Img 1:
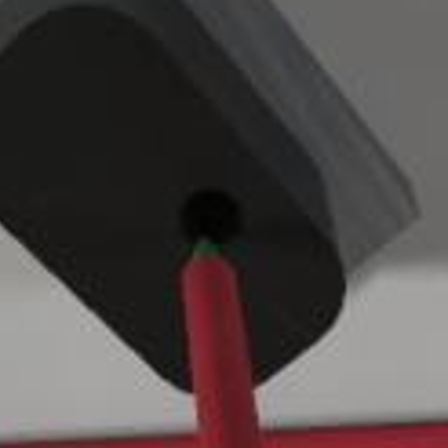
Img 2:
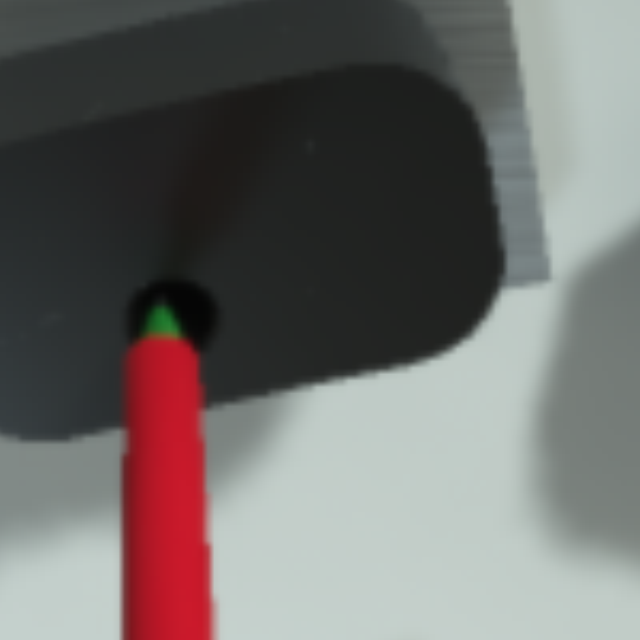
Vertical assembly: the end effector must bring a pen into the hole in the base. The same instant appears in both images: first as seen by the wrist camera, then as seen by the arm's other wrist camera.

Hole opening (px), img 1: [212, 220]
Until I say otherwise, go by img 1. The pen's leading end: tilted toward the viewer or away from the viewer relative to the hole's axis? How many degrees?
1° away
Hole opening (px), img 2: [172, 320]
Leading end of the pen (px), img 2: [159, 301]
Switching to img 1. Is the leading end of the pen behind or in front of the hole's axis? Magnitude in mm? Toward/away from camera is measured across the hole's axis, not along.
2.3 mm behind
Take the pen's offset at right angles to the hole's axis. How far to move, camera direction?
2.3 mm toward the camera.
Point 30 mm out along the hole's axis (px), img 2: [177, 450]
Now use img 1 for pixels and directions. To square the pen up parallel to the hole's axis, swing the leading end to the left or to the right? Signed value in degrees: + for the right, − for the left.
2
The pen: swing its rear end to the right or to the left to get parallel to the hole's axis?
Left
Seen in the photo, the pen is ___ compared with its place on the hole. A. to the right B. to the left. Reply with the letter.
B
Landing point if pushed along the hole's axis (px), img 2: [159, 300]
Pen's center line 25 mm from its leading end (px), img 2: [162, 414]
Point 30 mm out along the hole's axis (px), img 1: [218, 314]
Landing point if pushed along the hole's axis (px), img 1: [203, 235]
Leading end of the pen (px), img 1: [203, 235]
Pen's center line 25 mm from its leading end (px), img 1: [213, 310]
